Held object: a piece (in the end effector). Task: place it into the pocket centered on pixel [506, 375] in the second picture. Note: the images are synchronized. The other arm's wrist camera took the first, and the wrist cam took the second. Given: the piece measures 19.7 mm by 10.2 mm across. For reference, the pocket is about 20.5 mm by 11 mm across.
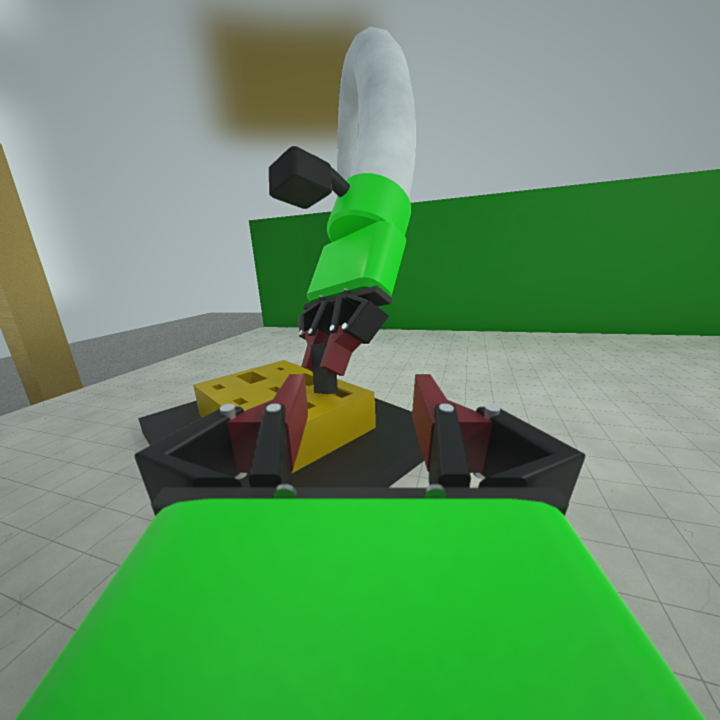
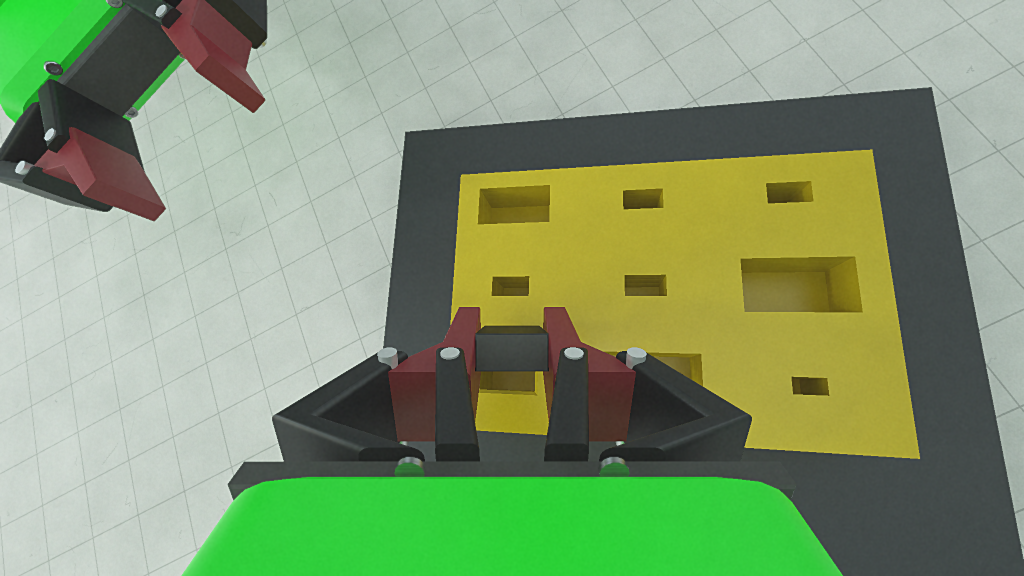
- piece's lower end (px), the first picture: (325, 392)
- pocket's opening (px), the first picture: (339, 392)
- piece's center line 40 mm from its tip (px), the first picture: (322, 345)
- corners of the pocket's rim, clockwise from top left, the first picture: (326, 391), (336, 387), (351, 393), (342, 397)
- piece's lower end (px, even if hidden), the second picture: (512, 339)
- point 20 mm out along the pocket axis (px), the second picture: (493, 373)
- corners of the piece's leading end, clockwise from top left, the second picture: (486, 326), (537, 326), (538, 352), (485, 352)
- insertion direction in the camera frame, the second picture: [0.20, 0.22, 0.96]
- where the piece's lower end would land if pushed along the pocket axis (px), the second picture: (513, 340)
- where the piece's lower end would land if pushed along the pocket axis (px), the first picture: (326, 396)
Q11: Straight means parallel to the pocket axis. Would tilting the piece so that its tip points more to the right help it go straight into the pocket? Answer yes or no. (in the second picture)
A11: yes
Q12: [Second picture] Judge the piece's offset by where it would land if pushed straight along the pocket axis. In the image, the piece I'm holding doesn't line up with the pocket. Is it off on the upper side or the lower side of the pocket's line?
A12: upper
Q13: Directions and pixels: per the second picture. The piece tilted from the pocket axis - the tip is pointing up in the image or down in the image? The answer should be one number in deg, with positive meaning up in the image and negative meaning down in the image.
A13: +11
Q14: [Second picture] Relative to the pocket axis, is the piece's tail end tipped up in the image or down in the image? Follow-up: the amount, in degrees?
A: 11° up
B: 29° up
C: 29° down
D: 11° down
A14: D
